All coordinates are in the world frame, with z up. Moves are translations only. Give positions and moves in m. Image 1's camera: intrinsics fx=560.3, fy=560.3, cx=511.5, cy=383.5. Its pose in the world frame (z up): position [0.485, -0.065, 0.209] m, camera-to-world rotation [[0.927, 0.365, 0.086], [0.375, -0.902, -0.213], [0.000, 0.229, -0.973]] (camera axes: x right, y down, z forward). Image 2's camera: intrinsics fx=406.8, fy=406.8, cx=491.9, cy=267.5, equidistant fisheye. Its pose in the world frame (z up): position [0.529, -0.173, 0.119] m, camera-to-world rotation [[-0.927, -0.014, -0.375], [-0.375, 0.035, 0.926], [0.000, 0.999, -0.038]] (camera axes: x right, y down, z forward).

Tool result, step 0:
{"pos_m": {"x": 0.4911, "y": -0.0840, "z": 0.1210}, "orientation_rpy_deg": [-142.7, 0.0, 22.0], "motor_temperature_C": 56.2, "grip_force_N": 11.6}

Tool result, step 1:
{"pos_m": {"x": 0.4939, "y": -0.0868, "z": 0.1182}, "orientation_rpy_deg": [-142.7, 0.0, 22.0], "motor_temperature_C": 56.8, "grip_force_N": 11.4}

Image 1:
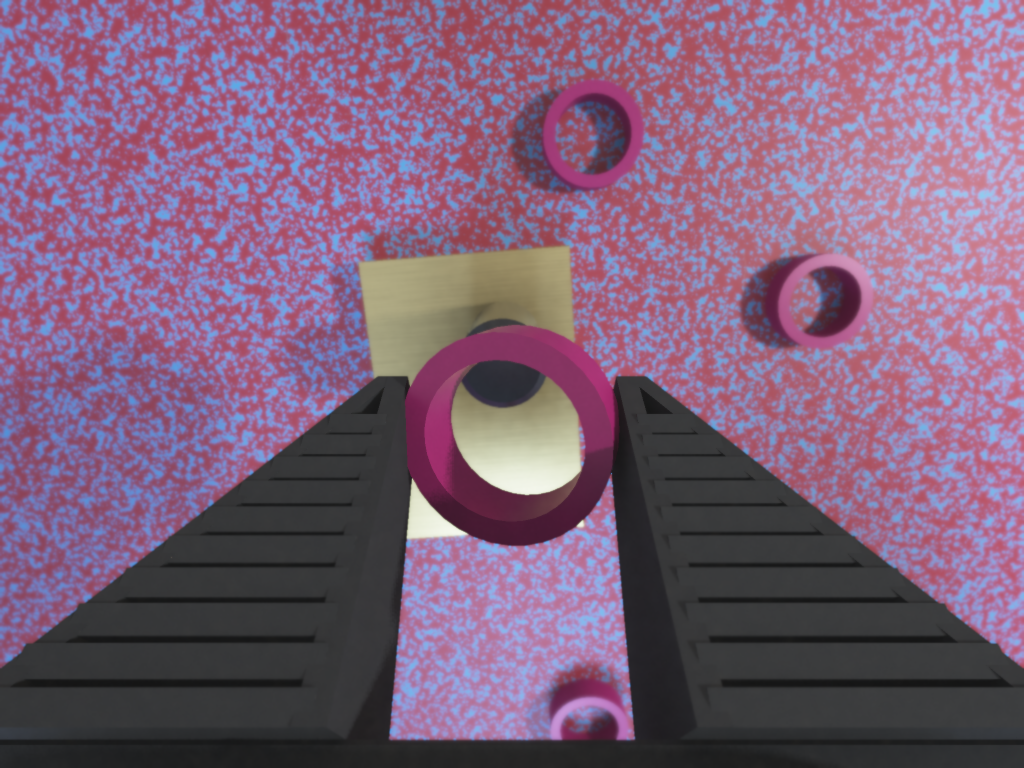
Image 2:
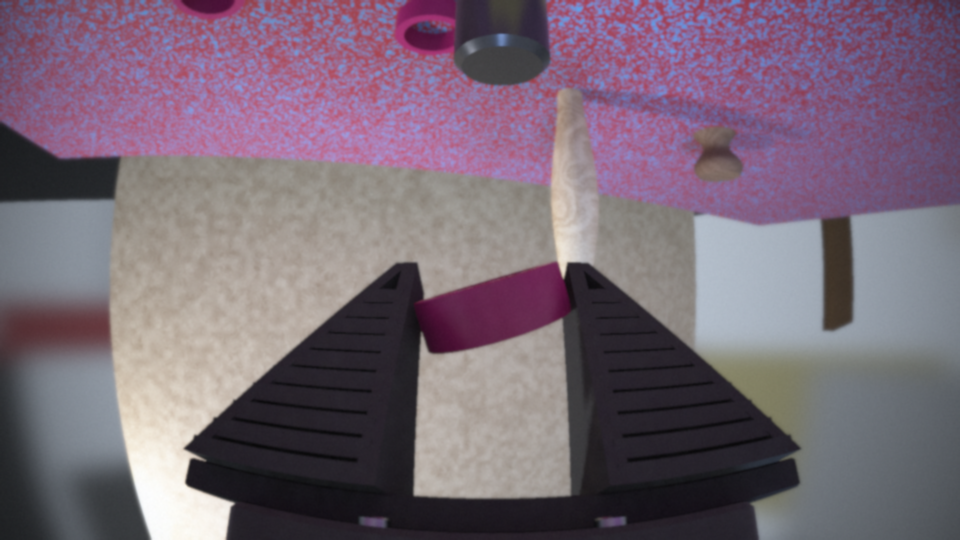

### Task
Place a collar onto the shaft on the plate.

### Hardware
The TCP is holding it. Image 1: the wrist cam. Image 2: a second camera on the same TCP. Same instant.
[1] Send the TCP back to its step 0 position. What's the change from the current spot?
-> {"x": -0.0028, "y": 0.0028, "z": 0.0028}
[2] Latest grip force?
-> 11.4 N
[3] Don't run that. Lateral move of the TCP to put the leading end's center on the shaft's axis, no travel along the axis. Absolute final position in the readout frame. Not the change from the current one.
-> {"x": 0.4905, "y": -0.0887, "z": 0.1182}
